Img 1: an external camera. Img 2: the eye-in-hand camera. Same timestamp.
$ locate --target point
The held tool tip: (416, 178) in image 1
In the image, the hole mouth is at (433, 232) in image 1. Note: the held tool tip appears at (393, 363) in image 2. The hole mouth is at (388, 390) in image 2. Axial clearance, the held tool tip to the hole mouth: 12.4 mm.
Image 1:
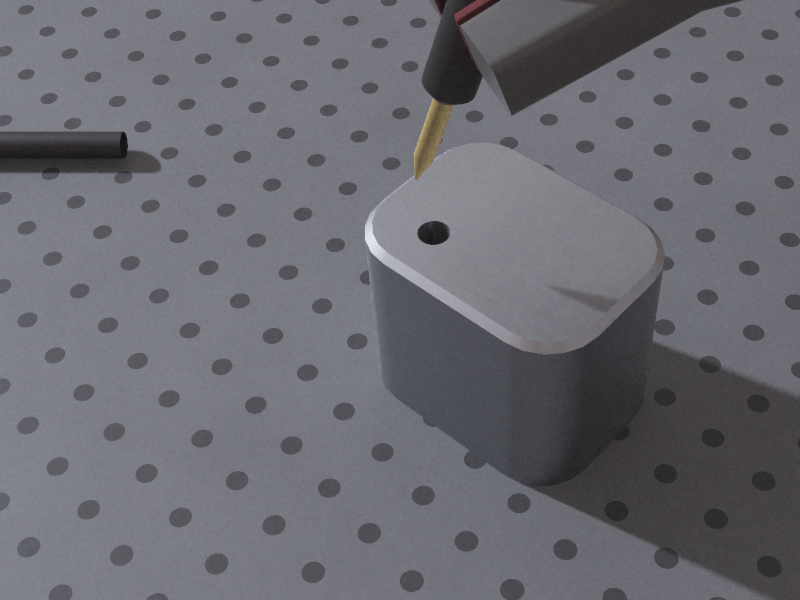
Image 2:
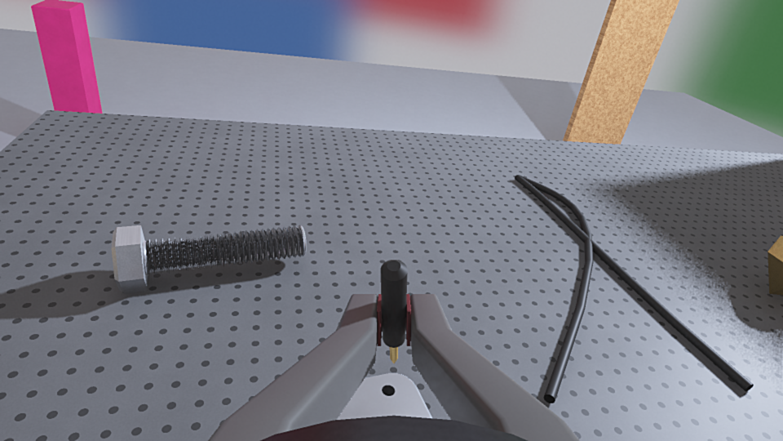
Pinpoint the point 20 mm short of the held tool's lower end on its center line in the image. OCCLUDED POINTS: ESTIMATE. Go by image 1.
(451, 77)
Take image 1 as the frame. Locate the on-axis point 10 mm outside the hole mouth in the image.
(431, 186)
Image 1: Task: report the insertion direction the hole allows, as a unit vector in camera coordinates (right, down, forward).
[0.05, 0.65, 0.75]
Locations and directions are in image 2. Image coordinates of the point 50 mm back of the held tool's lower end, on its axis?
(393, 283)
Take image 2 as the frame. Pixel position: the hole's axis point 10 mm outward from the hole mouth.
(392, 372)
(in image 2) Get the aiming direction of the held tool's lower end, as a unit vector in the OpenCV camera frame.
[0.00, 0.70, 0.72]
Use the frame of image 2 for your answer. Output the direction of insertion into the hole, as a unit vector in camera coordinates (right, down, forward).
[-0.14, 0.85, 0.51]
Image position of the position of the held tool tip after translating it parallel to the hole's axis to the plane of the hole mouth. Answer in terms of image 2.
(389, 385)
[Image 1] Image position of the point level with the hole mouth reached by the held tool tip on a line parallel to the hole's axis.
(419, 236)
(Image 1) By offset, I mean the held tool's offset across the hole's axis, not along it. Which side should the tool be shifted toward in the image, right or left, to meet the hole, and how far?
Right, 2 mm
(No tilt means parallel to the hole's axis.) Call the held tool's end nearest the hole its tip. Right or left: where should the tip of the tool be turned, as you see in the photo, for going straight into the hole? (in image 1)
right
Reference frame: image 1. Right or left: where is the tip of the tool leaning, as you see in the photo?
left
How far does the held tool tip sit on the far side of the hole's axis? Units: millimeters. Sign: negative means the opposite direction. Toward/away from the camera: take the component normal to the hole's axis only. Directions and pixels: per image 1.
-1
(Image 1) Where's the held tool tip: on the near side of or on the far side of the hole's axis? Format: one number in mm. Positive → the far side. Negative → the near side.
-1
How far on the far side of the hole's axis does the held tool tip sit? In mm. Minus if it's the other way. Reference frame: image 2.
+2
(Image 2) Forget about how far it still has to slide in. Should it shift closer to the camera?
Yes
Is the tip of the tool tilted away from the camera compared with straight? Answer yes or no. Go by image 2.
yes
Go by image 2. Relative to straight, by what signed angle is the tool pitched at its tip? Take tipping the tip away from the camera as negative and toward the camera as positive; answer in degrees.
-16°
